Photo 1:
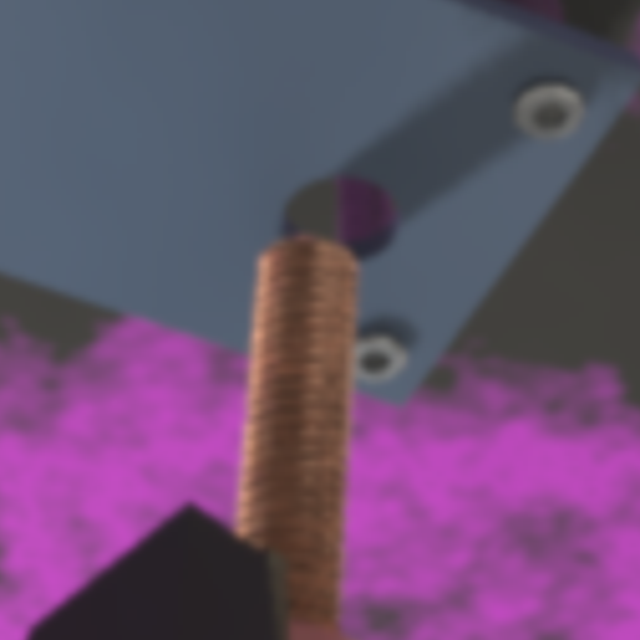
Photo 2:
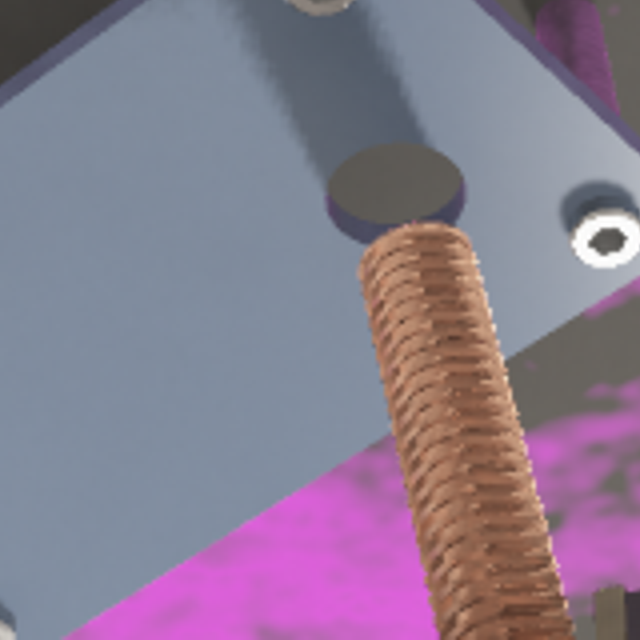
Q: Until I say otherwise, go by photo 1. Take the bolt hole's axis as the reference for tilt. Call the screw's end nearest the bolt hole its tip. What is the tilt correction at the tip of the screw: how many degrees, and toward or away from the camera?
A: 11° away from the camera
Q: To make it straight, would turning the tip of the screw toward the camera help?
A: No
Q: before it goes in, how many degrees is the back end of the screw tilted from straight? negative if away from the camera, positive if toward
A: -11°
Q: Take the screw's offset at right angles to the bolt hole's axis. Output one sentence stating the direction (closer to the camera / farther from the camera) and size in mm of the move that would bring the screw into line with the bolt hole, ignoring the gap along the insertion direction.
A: Move it 2.3 mm closer to the camera.
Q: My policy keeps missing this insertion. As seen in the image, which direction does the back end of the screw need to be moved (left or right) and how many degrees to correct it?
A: Right, 5 degrees
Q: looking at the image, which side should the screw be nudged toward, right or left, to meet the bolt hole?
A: right
